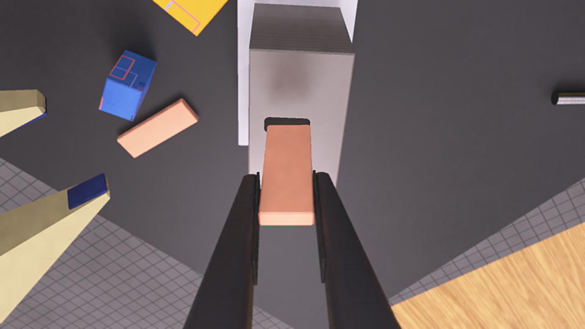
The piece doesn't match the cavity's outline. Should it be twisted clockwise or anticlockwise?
clockwise
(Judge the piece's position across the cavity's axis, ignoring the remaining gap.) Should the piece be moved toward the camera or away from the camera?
away from the camera
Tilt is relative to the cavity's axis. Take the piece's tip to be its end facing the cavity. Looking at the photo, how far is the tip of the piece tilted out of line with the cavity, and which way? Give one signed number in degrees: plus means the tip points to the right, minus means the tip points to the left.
2°
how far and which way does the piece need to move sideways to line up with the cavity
0.6 mm left
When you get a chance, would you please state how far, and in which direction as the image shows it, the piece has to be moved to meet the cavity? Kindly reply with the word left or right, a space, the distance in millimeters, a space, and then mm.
left 0.6 mm
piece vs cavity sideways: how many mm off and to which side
0.6 mm, right
